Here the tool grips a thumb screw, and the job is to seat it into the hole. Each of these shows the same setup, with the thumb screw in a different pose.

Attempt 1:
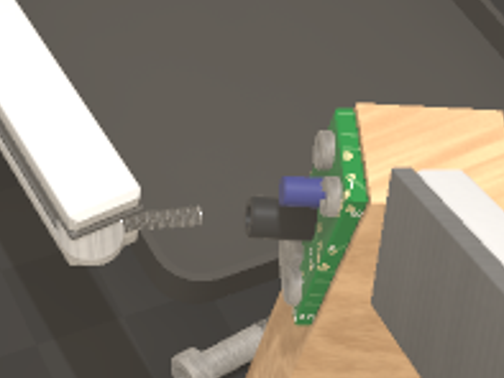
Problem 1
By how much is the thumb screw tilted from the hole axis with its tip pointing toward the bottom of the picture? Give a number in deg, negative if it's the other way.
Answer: -8.2
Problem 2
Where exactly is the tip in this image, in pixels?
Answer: (200, 215)
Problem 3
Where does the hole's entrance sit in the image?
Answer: (248, 216)
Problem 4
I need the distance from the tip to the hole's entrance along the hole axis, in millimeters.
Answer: 7.4 mm

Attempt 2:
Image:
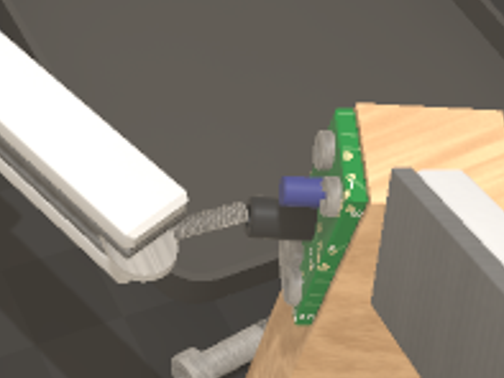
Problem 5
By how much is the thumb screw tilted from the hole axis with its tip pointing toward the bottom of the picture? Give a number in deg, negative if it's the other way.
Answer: -16.9
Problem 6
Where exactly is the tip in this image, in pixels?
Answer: (243, 211)
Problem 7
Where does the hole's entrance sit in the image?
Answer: (248, 216)
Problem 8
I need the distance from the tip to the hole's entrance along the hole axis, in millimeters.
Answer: 0.8 mm

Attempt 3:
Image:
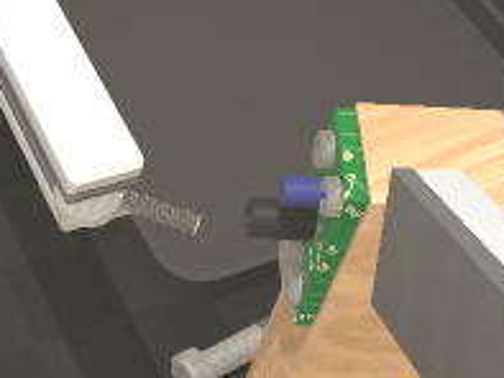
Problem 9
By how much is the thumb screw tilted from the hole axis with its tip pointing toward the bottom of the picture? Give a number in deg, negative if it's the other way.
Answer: 16.8
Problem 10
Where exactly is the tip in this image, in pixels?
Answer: (198, 225)
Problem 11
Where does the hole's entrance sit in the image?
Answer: (248, 216)
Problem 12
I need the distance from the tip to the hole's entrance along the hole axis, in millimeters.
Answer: 9.1 mm
